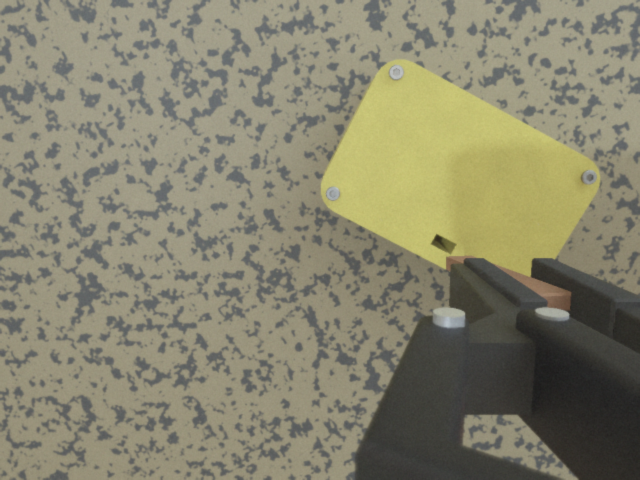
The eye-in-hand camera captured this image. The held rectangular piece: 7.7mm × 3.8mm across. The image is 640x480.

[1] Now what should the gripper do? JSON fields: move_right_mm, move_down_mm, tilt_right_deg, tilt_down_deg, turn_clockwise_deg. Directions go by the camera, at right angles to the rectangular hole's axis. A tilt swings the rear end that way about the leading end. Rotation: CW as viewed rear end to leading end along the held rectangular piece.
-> {"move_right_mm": 2.4, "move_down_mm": 1.3, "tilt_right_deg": -10, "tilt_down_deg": 4, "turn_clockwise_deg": 27}

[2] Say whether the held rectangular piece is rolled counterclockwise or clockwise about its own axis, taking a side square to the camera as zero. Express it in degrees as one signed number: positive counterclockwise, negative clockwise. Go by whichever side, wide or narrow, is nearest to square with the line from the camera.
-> 23

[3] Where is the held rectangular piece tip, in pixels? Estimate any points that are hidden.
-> (457,262)

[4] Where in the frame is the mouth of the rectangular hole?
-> (443,244)

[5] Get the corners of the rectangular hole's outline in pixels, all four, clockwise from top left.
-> (436,233), (456,244), (450,254), (430,244)

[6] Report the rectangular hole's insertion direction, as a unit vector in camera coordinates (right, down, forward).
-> [0.02, -0.19, 0.98]

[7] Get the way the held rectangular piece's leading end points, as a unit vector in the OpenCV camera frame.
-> [-0.16, -0.12, 0.98]

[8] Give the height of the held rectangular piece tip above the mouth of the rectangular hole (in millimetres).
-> 30.2 mm

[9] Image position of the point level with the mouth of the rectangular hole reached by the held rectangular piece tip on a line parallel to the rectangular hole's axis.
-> (436,240)

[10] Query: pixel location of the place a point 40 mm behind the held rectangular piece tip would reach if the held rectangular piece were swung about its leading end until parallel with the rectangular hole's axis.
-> (503,308)
